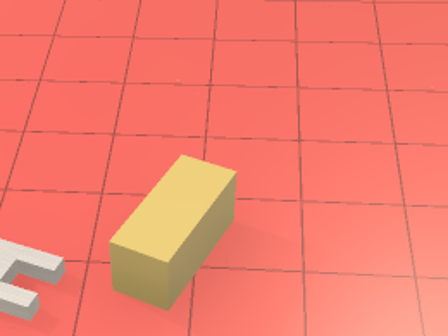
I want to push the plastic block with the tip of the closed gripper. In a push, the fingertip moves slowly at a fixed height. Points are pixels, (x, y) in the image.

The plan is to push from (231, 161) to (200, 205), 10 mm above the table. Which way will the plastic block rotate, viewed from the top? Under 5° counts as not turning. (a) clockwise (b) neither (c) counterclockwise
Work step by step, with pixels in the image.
In the image, it goes mostly down.
The center of mass is at (175, 230). Projected to the push's height, it's at (175, 239).
The push's line passes through the center of mass.
Pushing down, through the center of mass, slides it with almost no turn.
Answer: b
